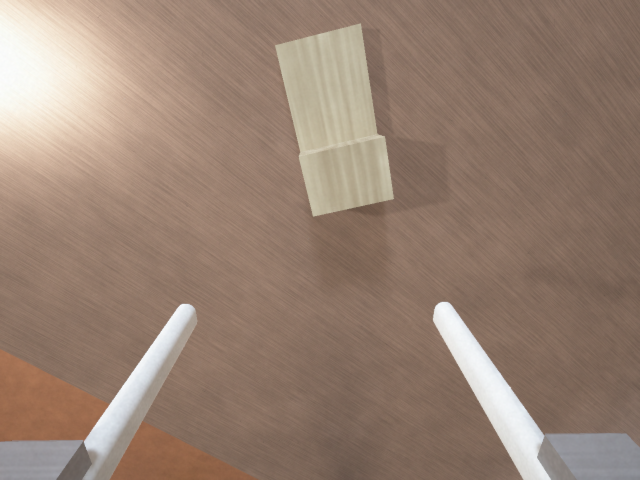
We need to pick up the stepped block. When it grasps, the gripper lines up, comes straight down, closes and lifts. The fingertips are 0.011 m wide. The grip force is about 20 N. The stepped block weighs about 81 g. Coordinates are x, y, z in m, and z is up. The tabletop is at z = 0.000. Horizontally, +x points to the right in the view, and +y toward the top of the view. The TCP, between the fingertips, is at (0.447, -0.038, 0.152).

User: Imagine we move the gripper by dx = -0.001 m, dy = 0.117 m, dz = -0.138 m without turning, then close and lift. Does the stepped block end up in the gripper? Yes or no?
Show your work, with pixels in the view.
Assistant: Open fingertips: (242, 38) and (382, 38)
Their height above the table: 0.014 m
Way in: clear.
Between the pads: nothing. They close 0.004 m short of it.
Answer: No

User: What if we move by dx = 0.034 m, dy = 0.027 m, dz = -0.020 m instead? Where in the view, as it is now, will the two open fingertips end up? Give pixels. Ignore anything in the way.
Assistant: (287, 230) and (506, 229)

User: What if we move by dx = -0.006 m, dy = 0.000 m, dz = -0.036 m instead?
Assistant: (209, 272) and (396, 271)

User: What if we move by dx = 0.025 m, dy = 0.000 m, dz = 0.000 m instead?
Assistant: (263, 314) and (498, 312)

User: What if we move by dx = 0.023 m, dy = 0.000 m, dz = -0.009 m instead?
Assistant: (261, 301) and (481, 299)
